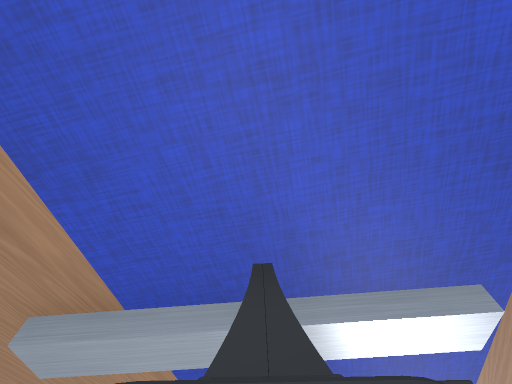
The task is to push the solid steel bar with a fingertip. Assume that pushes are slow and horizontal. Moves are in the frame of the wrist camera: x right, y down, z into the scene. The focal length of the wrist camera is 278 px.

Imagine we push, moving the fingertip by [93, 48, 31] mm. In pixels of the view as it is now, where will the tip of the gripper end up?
[424, 339]

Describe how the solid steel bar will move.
It slides, and turns clockwise by about 10° (seen from above).

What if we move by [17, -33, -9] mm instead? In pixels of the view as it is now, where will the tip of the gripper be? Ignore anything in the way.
[301, 198]
